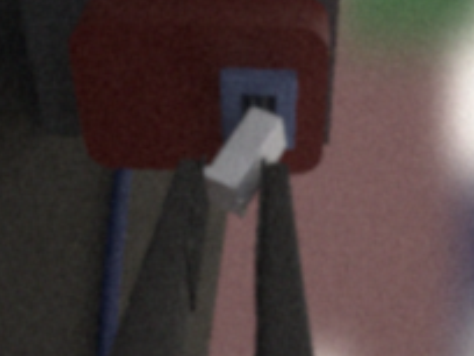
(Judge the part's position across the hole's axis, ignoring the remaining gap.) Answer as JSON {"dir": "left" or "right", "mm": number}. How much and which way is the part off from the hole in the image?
{"dir": "right", "mm": 2.6}

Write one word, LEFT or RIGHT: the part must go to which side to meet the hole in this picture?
LEFT

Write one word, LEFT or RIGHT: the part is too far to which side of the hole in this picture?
RIGHT

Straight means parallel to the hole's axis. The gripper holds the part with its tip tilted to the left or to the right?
The tip is tilted to the right.

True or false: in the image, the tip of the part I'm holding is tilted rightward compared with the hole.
True

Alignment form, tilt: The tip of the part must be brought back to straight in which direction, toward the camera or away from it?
The tip must be brought back 20.5° away from the camera.

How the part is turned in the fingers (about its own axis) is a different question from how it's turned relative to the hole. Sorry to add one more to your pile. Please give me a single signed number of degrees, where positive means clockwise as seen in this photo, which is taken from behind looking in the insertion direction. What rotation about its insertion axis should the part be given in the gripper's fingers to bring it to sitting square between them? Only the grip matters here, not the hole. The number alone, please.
6.6

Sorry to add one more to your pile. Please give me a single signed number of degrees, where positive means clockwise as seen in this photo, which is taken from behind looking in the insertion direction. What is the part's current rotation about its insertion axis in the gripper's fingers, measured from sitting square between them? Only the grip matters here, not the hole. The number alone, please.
-6.6
